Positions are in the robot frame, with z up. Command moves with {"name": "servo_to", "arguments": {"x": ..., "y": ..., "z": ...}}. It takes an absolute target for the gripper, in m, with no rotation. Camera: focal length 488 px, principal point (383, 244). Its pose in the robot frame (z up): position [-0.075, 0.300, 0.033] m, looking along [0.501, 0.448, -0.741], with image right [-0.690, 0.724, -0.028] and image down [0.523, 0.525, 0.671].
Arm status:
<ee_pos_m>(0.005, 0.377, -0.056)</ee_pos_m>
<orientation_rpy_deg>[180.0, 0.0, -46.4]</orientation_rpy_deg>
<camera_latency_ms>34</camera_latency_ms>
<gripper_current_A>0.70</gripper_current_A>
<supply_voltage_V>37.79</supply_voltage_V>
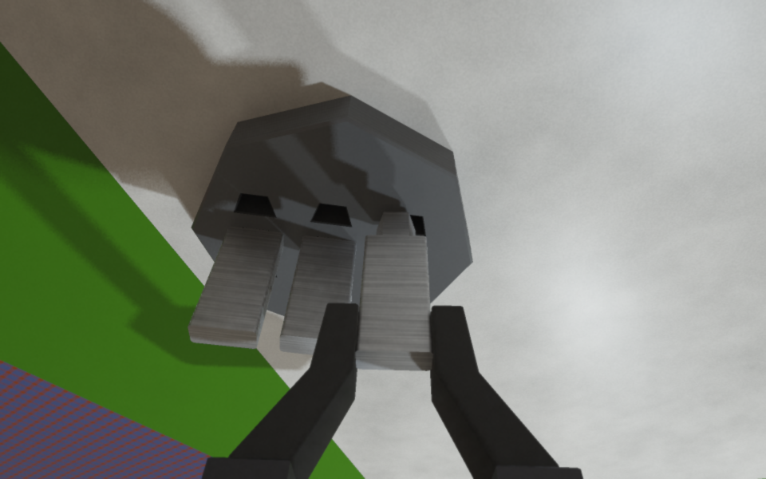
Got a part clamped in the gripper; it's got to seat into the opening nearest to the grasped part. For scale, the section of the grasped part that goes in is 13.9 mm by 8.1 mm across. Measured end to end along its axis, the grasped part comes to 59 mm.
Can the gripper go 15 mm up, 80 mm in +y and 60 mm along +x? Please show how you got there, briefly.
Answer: Now at (0.005, 0.377, -0.056)
Move by (0.060, 0.080, 0.015)
x: 0.005 + 0.060 = 0.065
y: 0.377 + 0.080 = 0.457
z: -0.056 + 0.015 = -0.041
Answer: {"name": "servo_to", "arguments": {"x": 0.065, "y": 0.457, "z": -0.041}}
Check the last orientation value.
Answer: [180.0, 0.0, -46.4]
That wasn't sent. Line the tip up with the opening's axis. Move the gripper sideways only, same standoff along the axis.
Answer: {"name": "servo_to", "arguments": {"x": 0.004, "y": 0.382, "z": -0.056}}
